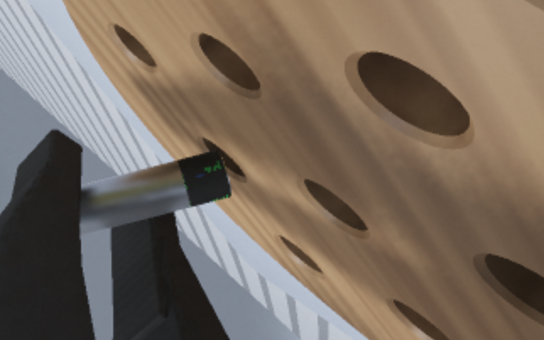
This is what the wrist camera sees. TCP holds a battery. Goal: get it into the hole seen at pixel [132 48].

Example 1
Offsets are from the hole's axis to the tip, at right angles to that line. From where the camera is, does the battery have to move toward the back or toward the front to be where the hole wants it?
front

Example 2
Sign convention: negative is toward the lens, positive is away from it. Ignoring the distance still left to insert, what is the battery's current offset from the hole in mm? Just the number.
12.1

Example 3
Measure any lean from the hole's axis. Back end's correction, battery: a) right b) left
a

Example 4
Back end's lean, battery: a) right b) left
b

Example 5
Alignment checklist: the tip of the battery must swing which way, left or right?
left

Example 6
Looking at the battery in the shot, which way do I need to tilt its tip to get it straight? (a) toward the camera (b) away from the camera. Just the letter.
b

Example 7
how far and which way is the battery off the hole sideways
32.6 mm right

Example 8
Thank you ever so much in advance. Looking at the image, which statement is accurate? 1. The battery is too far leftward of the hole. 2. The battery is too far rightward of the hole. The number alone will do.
2
